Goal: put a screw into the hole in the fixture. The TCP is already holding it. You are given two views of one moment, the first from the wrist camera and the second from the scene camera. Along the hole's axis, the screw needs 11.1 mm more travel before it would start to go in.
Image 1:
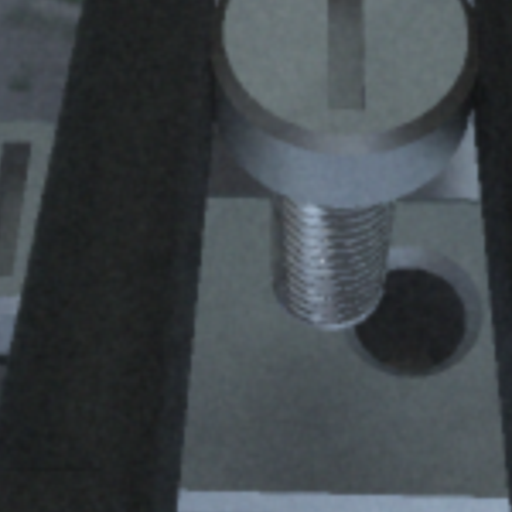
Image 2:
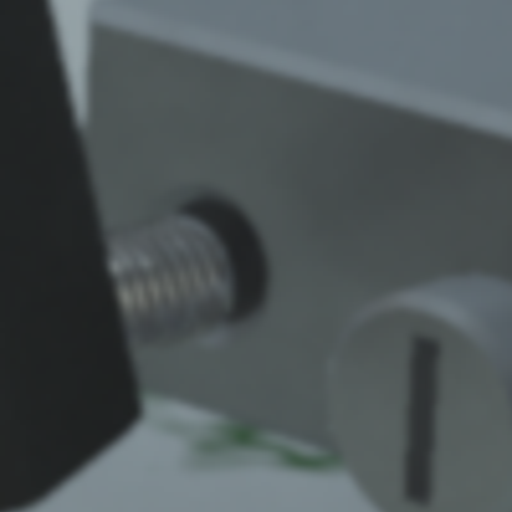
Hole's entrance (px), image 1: (410, 310)
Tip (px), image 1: (327, 280)
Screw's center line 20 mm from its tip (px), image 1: (336, 159)
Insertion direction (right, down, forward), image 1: [-0.01, 0.62, 0.78]
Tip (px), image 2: (187, 277)
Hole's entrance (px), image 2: (204, 264)
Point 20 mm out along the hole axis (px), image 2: (32, 311)
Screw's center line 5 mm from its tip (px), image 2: (142, 287)
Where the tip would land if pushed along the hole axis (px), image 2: (281, 251)
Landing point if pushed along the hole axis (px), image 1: (326, 339)

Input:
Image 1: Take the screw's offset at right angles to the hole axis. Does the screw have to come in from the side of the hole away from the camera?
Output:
No

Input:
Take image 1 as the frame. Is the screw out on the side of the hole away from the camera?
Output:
No

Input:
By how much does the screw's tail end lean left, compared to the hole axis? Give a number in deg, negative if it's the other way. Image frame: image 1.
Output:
-2

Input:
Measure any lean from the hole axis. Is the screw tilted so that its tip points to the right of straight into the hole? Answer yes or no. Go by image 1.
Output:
no
